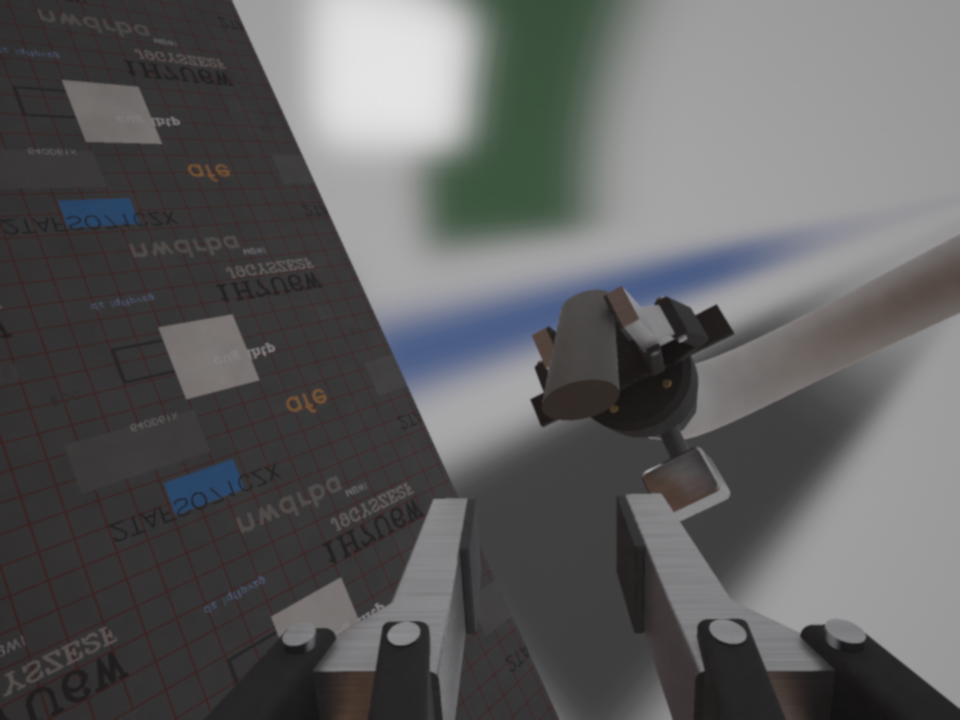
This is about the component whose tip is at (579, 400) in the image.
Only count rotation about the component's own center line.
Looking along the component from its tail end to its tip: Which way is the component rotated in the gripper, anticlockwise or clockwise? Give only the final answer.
anticlockwise
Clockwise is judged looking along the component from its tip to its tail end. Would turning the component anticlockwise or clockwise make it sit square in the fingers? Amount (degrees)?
10.6° anticlockwise
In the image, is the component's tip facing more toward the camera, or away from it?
toward
